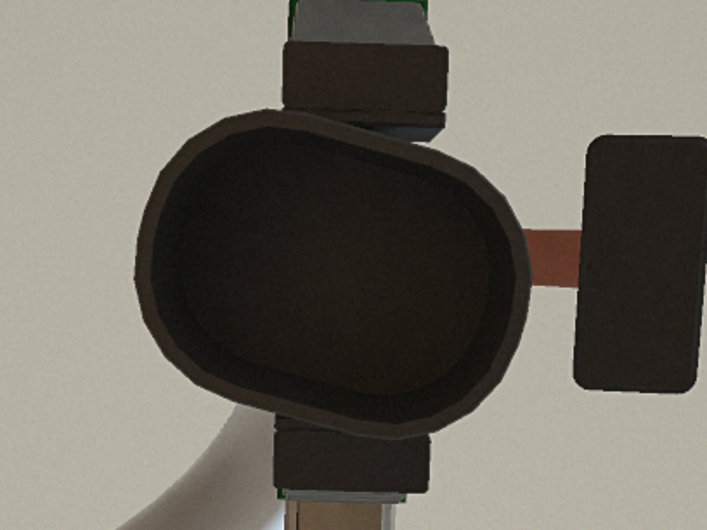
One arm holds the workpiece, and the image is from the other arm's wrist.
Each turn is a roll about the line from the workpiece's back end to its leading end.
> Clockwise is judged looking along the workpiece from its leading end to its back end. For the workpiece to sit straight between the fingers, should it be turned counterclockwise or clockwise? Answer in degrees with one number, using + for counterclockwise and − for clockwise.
14
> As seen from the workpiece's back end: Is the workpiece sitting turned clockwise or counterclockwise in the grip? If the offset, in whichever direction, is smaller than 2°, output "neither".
Counterclockwise
